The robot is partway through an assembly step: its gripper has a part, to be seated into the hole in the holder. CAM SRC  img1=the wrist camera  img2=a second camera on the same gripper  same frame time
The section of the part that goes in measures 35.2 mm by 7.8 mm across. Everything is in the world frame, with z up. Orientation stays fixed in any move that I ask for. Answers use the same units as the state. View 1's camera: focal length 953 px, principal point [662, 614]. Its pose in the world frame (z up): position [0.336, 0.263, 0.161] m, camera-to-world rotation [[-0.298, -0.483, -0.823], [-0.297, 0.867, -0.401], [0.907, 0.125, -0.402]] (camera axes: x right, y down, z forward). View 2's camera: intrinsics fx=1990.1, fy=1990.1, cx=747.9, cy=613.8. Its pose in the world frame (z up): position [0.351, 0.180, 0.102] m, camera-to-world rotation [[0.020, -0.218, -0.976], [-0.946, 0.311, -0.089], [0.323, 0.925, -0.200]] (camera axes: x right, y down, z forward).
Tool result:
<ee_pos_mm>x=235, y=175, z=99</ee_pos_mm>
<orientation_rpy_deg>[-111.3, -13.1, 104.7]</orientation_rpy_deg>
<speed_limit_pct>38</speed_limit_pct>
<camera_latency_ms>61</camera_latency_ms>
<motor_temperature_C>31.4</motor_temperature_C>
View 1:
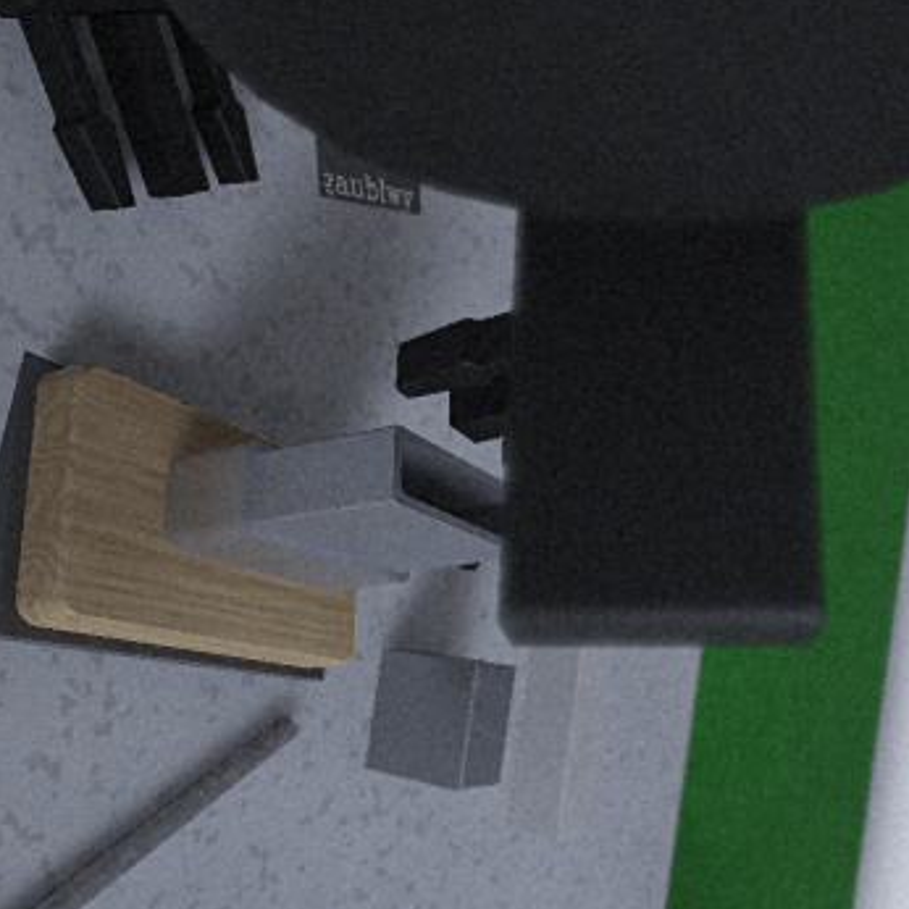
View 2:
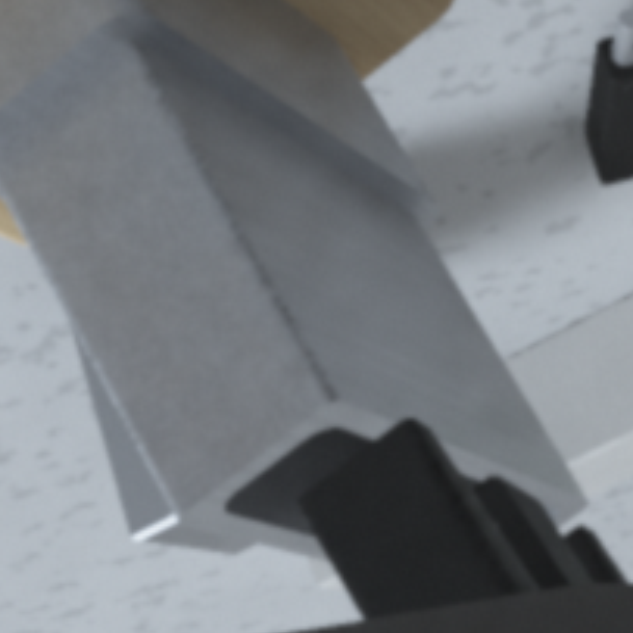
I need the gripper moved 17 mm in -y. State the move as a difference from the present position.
x=0, y=-17, z=0
